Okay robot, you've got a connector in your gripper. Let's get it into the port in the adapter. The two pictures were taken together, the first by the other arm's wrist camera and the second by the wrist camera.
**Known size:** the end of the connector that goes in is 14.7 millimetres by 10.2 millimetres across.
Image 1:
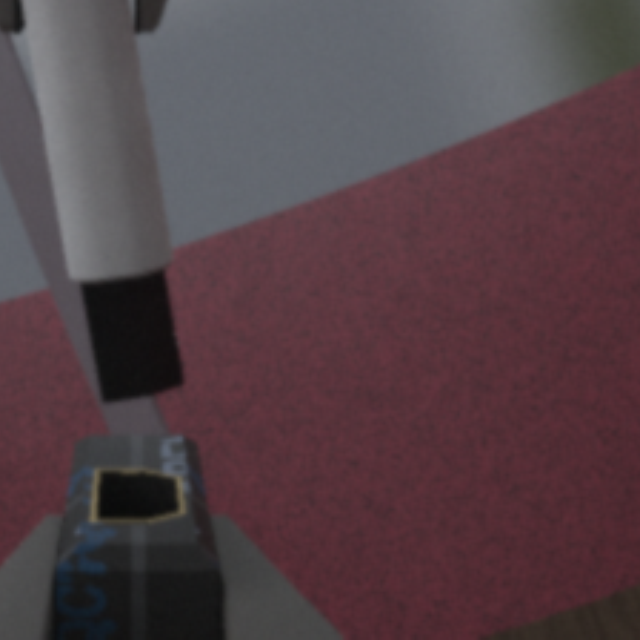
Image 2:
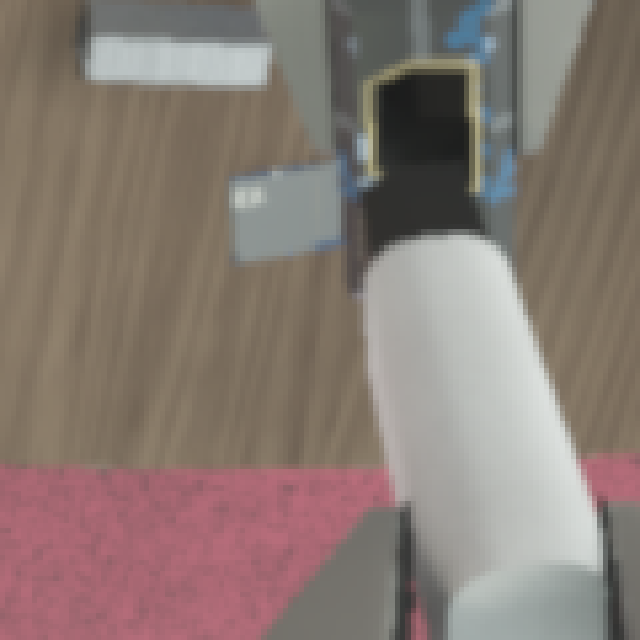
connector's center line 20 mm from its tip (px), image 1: [116, 231]
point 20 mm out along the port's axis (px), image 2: [417, 231]
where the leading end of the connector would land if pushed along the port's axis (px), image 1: [143, 488]
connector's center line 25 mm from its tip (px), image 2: [454, 382]
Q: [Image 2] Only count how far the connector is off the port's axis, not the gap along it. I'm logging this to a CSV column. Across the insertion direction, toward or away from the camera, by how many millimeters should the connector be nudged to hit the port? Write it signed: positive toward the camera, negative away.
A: 2.2
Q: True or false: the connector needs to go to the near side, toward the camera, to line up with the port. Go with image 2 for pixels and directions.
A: True
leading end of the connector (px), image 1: [143, 379]
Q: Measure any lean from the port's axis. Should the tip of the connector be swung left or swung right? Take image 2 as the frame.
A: It should be swung right.
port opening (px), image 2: [422, 128]
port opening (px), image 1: [137, 495]
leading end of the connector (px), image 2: [412, 226]
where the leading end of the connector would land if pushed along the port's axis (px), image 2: [416, 146]
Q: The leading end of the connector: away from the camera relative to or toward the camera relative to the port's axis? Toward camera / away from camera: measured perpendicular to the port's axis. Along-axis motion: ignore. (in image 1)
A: away
